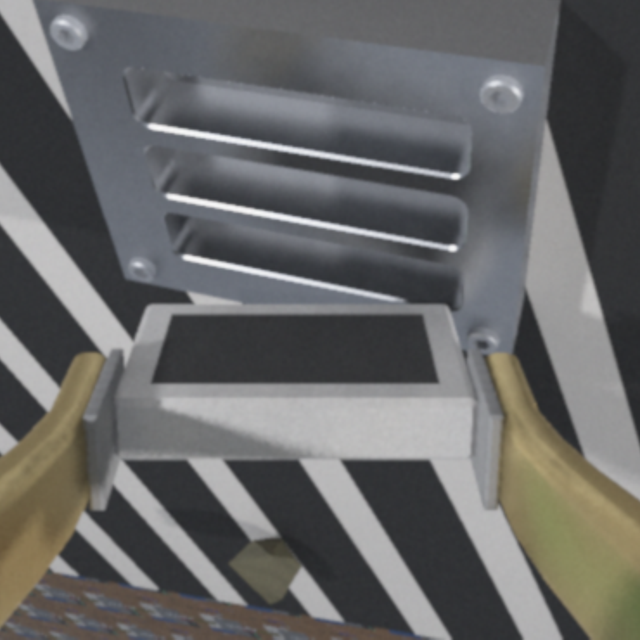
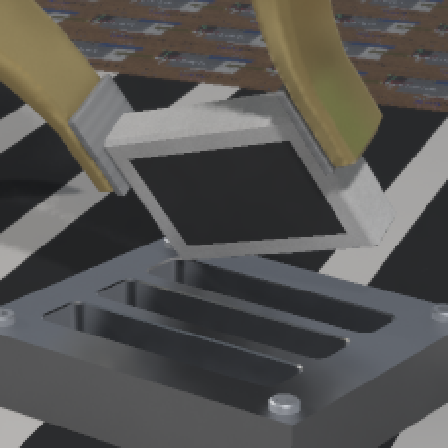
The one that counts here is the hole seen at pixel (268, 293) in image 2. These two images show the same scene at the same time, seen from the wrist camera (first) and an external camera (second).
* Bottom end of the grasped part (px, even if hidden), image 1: (297, 328)
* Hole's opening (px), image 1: (308, 261)
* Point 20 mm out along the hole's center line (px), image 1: (273, 349)
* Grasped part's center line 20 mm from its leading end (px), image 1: (296, 382)
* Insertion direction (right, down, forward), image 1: [0.30, -0.70, 0.65]
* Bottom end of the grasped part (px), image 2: (287, 239)
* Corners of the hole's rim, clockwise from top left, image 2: (142, 271), (177, 256), (399, 316), (367, 334)
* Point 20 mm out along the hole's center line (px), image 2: (271, 204)
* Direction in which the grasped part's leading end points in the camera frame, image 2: [0.48, 0.68, 0.55]
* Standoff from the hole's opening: 10 mm
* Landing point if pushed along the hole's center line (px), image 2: (285, 283)
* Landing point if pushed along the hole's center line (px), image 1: (313, 286)
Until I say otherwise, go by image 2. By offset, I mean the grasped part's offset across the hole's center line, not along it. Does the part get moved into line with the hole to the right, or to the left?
left
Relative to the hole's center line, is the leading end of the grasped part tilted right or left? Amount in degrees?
30° right
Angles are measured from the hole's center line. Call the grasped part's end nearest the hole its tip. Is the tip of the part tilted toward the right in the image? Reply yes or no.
yes
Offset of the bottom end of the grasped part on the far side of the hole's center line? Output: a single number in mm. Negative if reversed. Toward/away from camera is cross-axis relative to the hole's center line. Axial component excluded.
6
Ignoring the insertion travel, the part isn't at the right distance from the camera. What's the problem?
It's too far from the camera.
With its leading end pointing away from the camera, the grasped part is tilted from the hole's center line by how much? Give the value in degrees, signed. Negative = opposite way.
16
